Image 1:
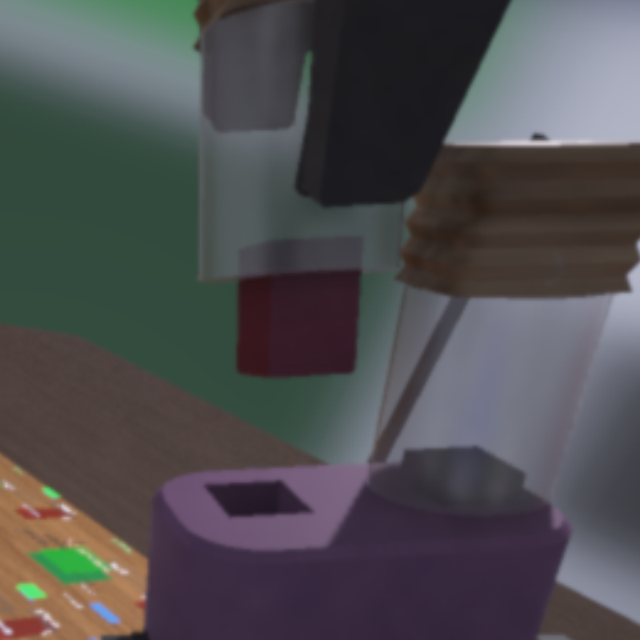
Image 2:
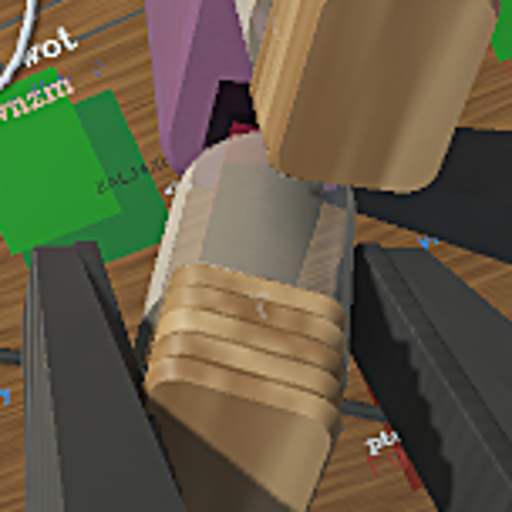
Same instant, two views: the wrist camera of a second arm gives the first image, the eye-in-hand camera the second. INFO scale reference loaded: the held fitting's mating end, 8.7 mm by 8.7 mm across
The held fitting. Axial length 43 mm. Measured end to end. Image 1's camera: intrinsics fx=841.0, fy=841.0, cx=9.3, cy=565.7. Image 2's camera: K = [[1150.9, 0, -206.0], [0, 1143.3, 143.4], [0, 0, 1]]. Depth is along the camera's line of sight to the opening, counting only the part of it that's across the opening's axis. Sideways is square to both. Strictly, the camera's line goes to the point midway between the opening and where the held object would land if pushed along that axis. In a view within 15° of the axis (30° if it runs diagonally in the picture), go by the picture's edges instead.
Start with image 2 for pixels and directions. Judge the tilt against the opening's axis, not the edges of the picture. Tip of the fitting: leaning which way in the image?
Right
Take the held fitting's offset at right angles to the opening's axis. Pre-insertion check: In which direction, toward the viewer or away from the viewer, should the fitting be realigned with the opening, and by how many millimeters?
Away from the viewer, 2 mm
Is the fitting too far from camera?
No
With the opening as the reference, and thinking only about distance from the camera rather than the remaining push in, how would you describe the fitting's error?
Closer to the camera than the target
